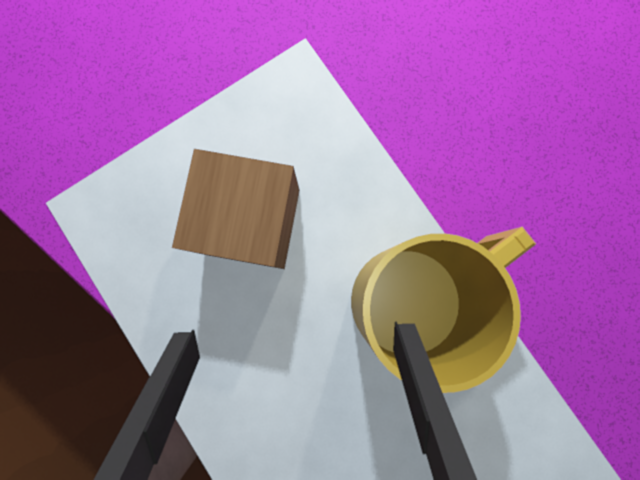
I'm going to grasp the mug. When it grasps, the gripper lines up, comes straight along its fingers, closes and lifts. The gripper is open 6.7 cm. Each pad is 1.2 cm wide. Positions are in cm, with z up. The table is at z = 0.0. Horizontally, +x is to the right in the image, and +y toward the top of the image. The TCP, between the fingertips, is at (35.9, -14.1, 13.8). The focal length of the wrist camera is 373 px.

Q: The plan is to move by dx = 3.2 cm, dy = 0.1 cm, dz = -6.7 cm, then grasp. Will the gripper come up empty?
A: No.
